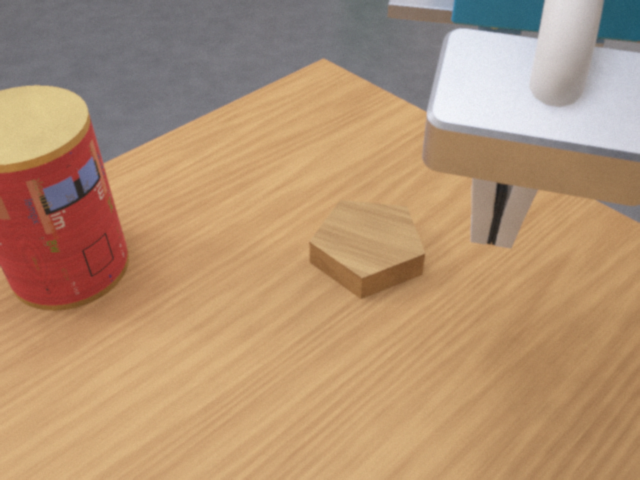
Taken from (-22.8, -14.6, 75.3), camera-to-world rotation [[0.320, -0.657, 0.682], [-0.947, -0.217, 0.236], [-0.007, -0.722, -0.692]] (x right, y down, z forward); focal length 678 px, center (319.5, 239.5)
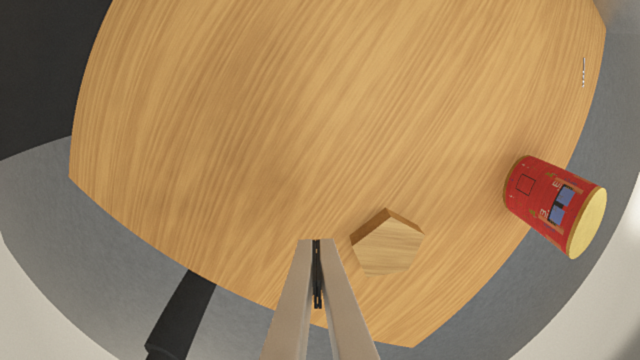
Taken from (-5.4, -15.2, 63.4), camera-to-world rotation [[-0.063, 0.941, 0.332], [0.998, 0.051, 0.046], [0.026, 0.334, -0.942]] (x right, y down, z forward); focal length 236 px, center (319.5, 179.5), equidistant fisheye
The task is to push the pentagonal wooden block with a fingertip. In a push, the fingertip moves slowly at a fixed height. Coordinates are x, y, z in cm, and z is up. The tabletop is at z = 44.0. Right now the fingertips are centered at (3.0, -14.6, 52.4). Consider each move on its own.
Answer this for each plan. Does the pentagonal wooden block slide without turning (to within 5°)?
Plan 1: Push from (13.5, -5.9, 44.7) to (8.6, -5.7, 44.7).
No
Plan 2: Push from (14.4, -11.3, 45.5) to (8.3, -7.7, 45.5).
No
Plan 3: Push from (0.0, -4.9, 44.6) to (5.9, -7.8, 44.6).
No
